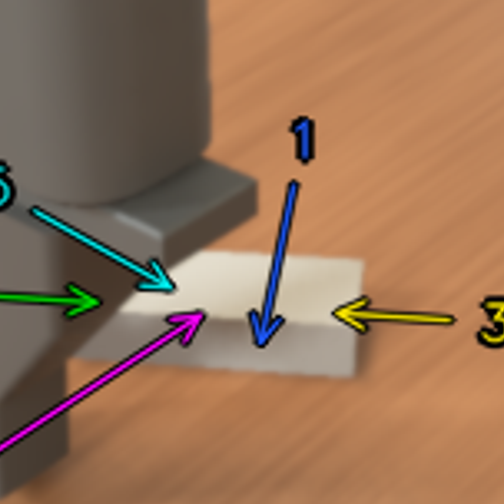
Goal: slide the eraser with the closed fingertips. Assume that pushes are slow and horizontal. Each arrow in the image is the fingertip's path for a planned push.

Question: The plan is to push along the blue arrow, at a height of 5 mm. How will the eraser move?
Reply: It slides, and turns clockwise by about 35° (seen from above).
